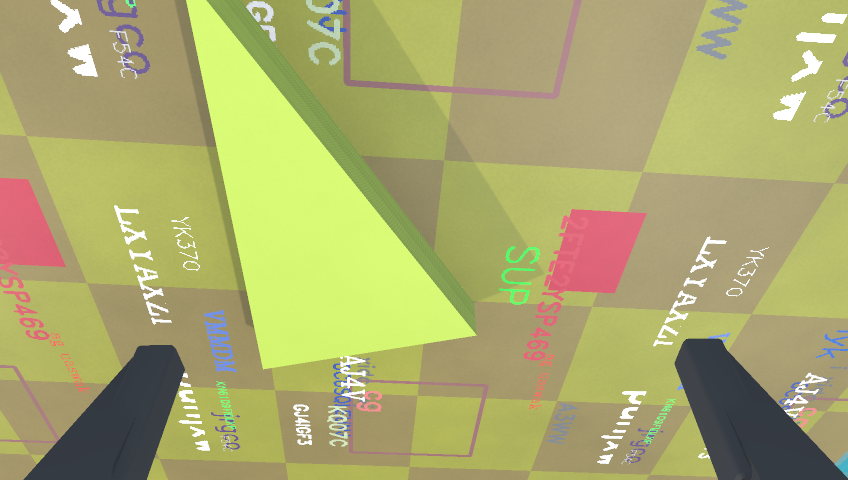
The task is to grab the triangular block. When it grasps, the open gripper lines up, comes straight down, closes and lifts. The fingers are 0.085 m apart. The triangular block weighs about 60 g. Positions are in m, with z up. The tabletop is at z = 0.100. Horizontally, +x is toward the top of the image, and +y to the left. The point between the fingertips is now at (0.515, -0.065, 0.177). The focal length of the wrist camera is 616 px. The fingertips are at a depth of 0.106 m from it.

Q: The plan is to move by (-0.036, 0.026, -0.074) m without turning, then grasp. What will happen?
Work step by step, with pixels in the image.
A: Open fingertips: (197, 233) and (480, 230)
Their height above the table: 0.003 m
Way in: clear.
The fingers overlap it by 0.011 m from their tips.
Width at the pads: 0.051 m
Once gripped, the pads press on it about 15° from head-on.
Weight: about 60 g
Center of mass: (326, 247), 0.002 m horizontally from the middle of where it's gripped
The pads can hold that.
Answer: It's held firmly, and lifts cleanly.

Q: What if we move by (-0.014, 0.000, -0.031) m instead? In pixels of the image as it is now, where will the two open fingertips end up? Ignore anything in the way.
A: (237, 283) and (617, 278)

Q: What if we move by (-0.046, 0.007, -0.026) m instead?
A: (232, 389) and (569, 385)
